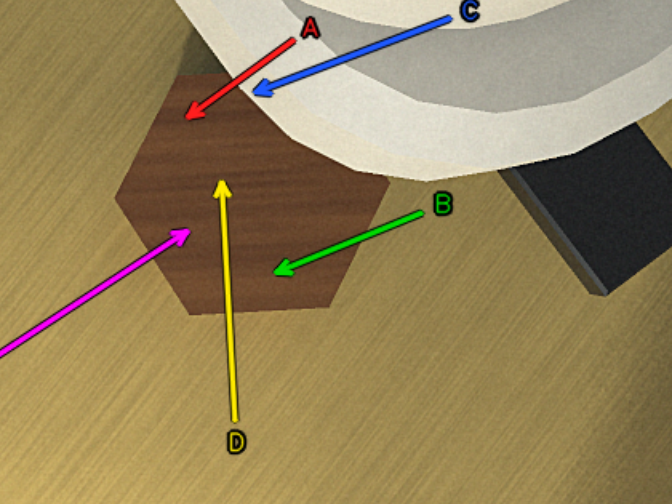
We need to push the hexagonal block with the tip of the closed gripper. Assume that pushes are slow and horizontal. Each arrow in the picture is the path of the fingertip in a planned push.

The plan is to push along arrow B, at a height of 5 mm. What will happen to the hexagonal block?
It slides, and turns clockwise by about 25° (seen from above).

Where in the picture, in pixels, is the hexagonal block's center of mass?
(248, 194)

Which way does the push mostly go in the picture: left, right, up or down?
left
